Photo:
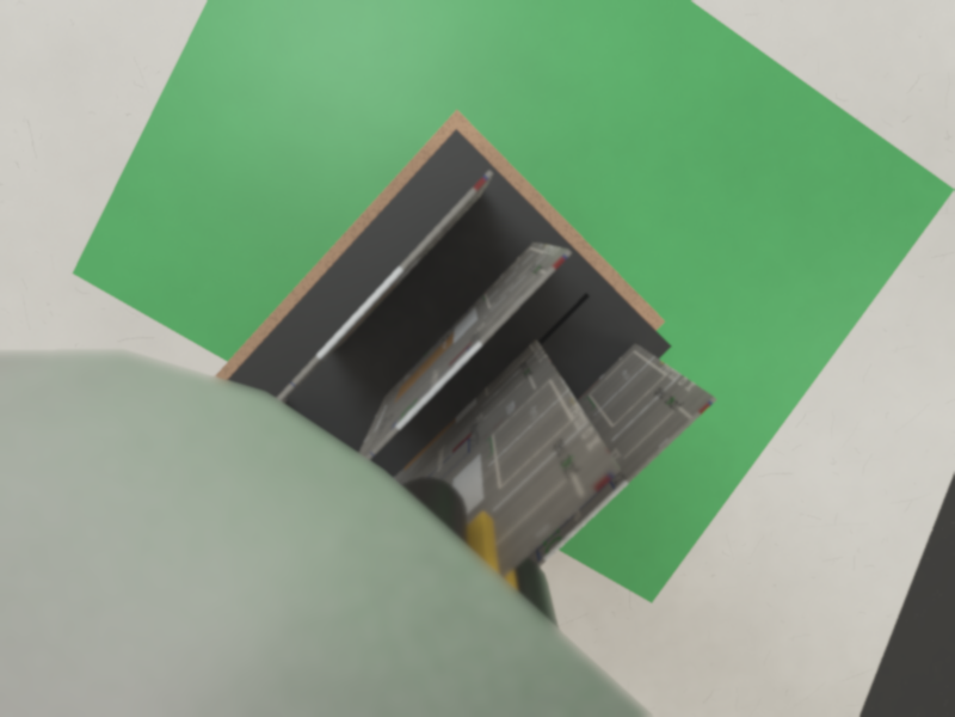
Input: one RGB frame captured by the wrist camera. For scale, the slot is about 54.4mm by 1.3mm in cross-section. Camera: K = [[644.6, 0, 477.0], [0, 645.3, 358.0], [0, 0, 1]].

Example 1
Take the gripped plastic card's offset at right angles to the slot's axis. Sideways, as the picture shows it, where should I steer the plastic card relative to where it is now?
Further right
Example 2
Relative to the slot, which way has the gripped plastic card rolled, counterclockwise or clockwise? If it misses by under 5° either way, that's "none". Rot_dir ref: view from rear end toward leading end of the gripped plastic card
none
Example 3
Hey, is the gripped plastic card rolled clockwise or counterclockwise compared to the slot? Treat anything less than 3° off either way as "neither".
neither
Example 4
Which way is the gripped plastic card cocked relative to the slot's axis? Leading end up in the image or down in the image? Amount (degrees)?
0°
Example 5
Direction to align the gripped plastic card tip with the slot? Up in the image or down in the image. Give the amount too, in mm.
up, 10.7 mm
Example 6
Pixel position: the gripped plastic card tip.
(460,415)
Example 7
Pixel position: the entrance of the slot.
(510,372)
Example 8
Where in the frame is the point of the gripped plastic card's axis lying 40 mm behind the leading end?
(458,475)
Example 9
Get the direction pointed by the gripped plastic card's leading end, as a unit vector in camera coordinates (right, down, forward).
[-0.02, -0.20, 0.98]
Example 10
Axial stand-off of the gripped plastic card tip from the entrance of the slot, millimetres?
Unclear from nearly end-on: probably 0 to 5 mm. A look from the side would settle it.
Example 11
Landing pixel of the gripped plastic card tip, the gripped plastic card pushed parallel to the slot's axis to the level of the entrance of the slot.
(460,413)
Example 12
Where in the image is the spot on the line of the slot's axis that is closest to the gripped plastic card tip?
(511,373)
